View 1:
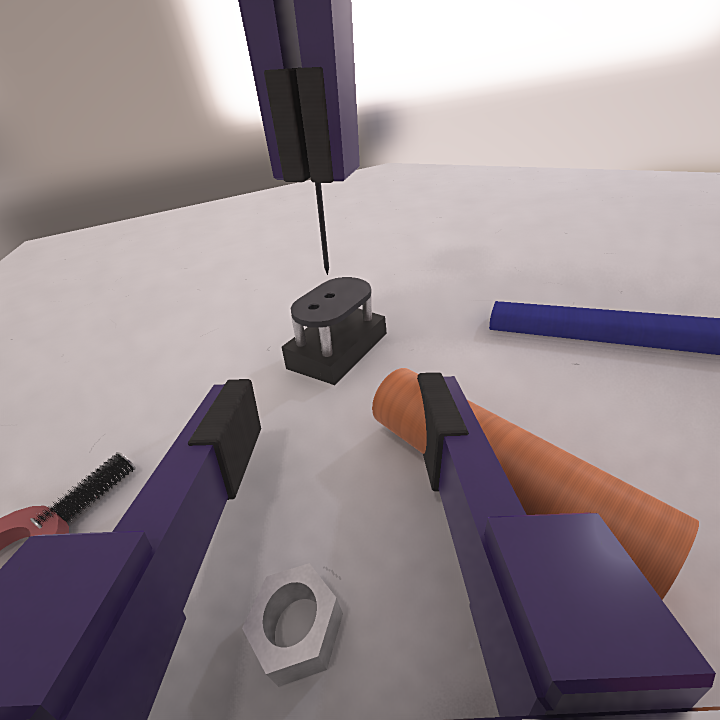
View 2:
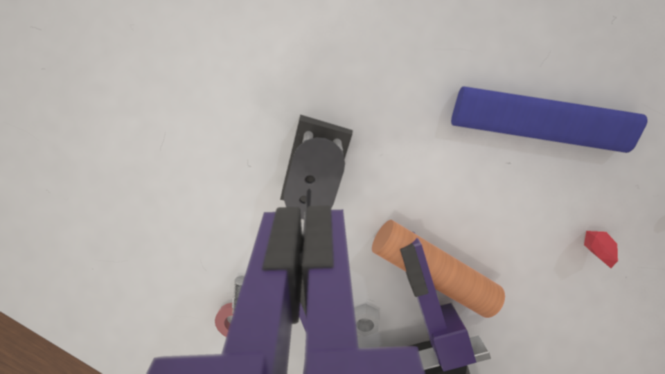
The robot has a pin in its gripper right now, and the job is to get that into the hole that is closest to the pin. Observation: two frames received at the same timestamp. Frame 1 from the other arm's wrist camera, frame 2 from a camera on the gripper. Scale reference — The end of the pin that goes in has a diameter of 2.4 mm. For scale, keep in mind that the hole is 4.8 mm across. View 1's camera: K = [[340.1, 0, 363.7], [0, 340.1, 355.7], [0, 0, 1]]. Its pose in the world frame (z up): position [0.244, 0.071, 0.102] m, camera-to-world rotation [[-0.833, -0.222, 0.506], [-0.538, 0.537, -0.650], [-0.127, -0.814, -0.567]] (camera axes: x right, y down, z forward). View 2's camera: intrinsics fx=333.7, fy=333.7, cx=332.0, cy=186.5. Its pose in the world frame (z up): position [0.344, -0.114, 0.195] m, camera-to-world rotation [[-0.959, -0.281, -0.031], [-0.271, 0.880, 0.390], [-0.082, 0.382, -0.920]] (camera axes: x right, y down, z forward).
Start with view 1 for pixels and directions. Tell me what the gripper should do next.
It's lined up and straight, so slide it straight in.
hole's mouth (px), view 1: [329, 295]
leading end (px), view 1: [327, 274]
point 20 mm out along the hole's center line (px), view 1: [325, 256]
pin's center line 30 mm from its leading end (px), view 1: [320, 208]
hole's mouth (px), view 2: [309, 180]
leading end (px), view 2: [309, 188]
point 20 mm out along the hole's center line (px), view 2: [308, 196]
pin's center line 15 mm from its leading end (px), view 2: [308, 202]
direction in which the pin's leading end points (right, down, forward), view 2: [-0.03, -0.41, 0.91]
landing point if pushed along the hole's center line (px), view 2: [310, 180]
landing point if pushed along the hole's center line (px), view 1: [329, 295]
